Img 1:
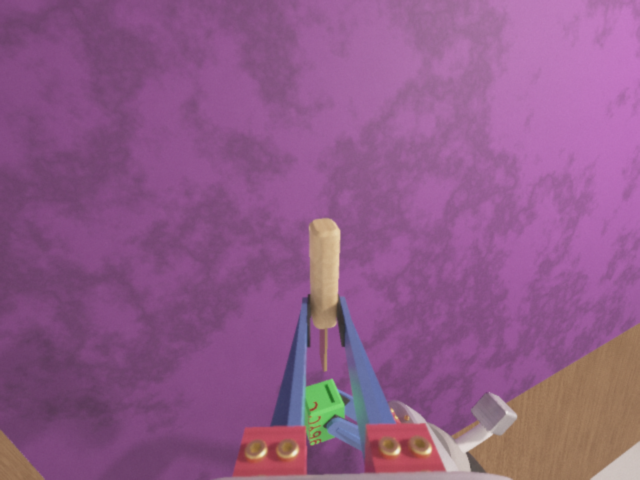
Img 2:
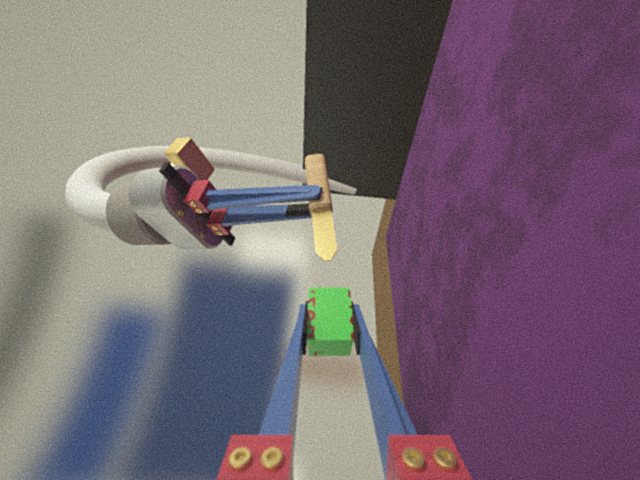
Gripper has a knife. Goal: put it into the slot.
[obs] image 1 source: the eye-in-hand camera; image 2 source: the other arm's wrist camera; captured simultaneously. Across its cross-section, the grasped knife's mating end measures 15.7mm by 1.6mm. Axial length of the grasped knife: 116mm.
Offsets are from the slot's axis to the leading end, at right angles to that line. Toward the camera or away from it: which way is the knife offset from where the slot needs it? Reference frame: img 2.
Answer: Away
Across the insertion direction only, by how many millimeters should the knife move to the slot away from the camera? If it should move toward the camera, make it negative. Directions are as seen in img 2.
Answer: -4.8 mm
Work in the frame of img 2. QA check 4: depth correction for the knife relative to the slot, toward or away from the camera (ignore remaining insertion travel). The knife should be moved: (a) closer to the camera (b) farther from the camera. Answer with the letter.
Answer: a
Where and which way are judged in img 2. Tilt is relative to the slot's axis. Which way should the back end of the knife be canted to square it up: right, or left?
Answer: It should be canted right.
